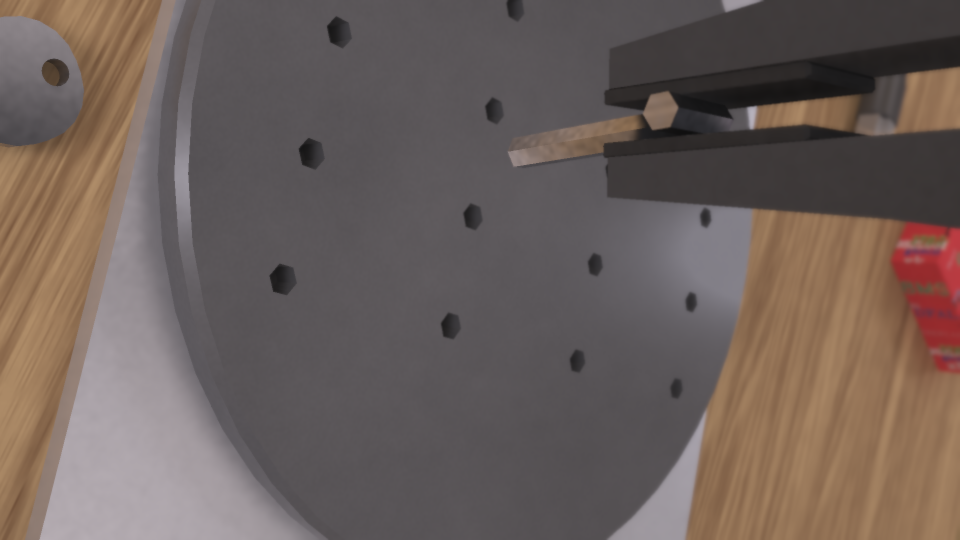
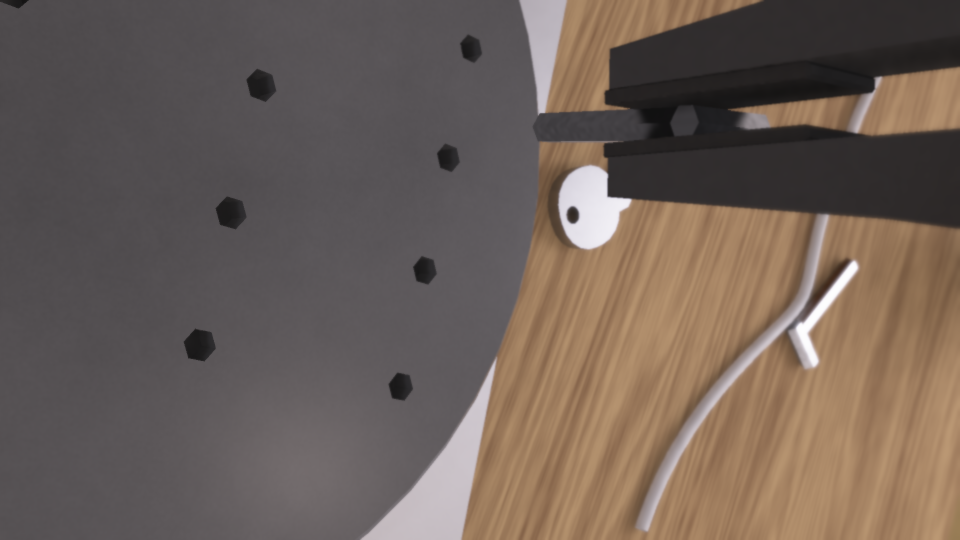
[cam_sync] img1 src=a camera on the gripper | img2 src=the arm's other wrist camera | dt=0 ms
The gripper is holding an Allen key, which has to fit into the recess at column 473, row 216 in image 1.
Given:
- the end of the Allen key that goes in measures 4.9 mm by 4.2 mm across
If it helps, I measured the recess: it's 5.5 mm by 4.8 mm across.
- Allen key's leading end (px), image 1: [516, 153]
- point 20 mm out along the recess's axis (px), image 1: [549, 216]
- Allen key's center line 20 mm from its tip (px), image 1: [630, 133]
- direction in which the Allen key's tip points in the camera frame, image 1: [-0.74, 0.05, 0.67]
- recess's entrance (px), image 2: [261, 85]
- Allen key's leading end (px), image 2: [544, 127]
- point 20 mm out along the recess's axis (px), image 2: [320, 67]
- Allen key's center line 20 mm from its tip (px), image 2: [634, 125]
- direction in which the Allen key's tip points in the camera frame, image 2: [-0.56, -0.10, 0.82]
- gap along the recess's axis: 38.4 mm
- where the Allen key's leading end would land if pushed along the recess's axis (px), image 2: [404, 149]
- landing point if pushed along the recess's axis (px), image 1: [358, 163]

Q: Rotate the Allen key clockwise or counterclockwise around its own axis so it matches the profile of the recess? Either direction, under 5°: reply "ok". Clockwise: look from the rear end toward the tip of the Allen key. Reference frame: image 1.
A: clockwise

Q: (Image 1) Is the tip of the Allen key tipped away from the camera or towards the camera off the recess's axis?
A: towards

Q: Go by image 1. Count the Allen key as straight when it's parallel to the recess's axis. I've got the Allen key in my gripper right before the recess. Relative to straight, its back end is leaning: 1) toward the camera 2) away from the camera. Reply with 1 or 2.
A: 2

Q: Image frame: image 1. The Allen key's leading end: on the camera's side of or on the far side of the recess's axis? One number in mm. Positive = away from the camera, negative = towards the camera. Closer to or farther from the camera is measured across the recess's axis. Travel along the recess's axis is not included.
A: -27.5

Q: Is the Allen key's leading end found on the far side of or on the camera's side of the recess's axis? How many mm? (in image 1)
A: 27.5 mm to the camera's side

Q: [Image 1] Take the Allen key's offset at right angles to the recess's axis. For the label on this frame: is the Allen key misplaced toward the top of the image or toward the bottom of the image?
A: Top

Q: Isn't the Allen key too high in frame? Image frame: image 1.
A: Yes

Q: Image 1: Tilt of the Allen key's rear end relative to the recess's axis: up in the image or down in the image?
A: up

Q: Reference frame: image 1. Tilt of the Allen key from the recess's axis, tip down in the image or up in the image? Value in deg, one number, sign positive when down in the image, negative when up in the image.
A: 5.0
